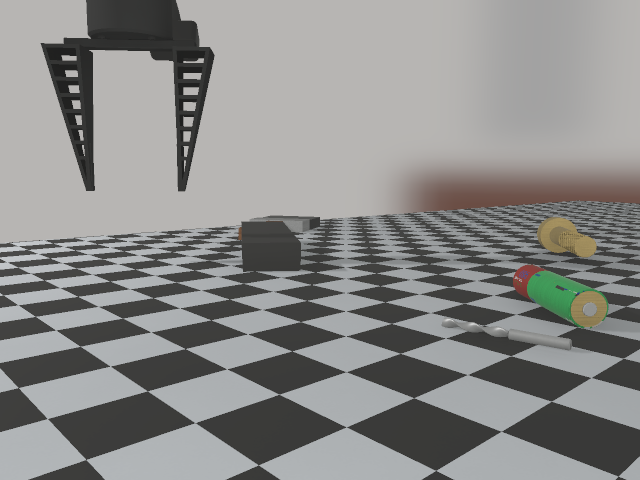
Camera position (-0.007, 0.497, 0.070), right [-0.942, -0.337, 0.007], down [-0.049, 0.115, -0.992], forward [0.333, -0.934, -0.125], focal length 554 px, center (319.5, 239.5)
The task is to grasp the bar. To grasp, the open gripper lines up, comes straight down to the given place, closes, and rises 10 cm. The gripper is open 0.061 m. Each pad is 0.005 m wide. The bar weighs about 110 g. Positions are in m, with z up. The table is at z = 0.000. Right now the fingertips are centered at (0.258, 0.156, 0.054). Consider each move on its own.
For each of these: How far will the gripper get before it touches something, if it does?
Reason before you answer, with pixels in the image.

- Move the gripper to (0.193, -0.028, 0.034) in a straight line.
Path of the gripper's tip: (136, 191) to (308, 205)
Height above the table: 0.054 m to 0.034 m
Nothing is in the way.
Answer: All the way

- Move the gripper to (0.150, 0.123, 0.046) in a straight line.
Path of the gripper's tip: (136, 191) to (289, 203)
Height above the table: 0.054 m to 0.046 m
Nothing is in the way.
Answer: All the way
